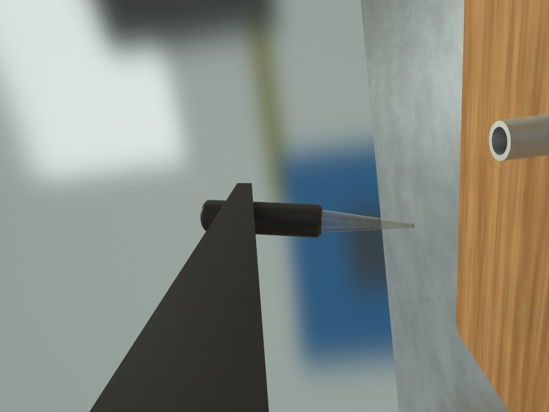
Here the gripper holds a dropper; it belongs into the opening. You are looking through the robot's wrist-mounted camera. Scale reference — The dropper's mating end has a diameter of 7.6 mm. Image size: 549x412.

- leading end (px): (413, 225)
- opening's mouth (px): (499, 141)
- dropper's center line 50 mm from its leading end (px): (259, 218)
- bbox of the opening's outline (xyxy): [491, 126, 507, 155]
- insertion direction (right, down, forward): [0.99, -0.12, -0.09]
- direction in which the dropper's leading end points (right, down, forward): [0.98, 0.04, -0.18]
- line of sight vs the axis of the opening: 63°
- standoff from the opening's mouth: 28.4 mm
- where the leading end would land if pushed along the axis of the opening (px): (507, 215)
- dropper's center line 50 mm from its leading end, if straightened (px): (258, 242)
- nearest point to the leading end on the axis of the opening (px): (405, 153)

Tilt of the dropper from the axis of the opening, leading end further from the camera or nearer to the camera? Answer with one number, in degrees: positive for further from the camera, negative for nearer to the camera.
-5

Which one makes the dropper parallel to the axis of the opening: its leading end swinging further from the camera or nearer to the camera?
further

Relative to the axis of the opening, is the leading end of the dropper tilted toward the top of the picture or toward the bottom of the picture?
down
